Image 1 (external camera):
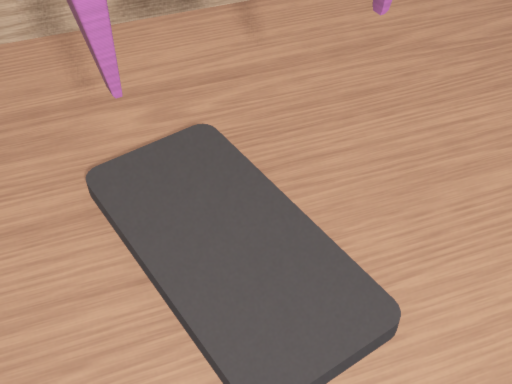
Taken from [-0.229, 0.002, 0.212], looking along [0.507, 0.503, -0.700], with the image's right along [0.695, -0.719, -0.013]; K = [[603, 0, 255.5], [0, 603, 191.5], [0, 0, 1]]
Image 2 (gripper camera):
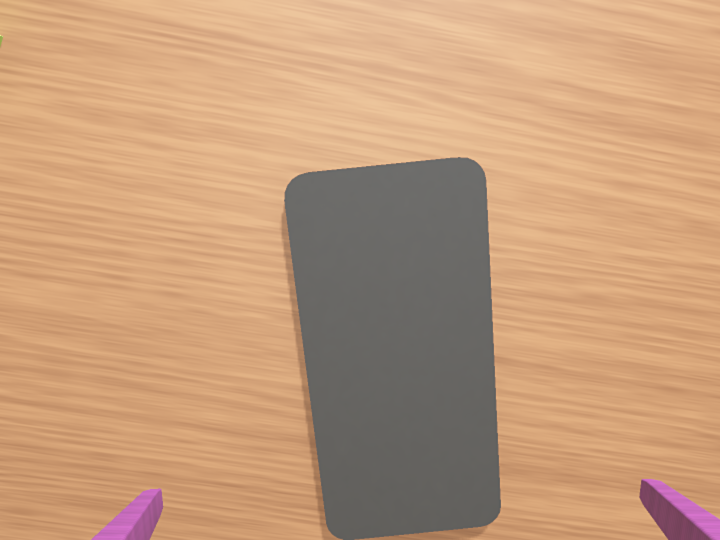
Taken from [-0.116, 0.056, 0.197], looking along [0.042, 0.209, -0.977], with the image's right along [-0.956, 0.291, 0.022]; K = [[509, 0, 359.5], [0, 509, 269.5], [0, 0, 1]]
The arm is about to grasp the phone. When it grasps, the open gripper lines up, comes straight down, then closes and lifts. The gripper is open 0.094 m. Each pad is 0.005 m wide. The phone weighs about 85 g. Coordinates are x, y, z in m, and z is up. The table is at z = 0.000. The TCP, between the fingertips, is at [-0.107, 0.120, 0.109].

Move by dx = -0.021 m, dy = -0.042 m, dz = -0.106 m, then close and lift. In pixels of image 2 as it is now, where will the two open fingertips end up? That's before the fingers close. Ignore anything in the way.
[271, 208] and [518, 205]

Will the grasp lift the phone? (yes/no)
yes

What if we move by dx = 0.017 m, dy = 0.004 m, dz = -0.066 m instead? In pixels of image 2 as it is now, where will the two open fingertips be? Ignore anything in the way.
[189, 391] and [477, 386]
